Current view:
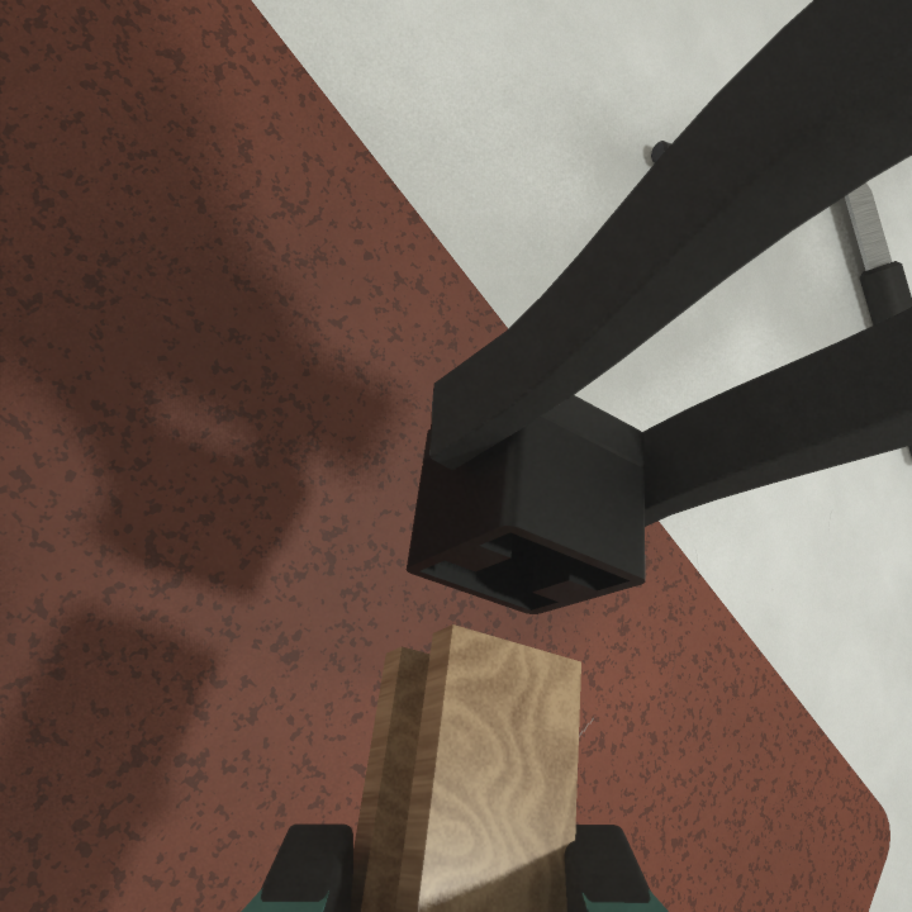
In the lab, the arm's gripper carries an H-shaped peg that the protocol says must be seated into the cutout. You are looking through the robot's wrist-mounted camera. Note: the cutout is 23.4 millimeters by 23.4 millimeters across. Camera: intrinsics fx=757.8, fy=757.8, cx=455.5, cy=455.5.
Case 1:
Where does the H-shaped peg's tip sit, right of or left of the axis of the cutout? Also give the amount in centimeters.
0.54 cm left
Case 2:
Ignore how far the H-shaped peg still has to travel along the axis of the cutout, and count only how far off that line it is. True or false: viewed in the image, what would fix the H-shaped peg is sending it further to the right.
True
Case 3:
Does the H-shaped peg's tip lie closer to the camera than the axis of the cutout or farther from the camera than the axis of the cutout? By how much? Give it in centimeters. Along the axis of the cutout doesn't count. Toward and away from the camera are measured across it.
0.49 cm farther
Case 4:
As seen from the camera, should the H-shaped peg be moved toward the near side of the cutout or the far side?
near
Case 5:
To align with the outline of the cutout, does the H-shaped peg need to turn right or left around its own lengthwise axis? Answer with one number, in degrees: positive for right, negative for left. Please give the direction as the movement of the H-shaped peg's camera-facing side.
6
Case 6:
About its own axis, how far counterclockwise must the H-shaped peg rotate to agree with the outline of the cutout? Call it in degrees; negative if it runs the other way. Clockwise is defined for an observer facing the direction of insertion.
-6
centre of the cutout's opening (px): [522, 575]
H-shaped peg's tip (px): [479, 657]
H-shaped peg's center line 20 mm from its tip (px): [465, 797]
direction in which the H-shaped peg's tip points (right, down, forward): [0.12, -0.86, 0.50]
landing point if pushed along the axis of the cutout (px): [487, 583]
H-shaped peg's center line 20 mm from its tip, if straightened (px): [466, 797]
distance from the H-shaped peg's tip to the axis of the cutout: 0.73 cm
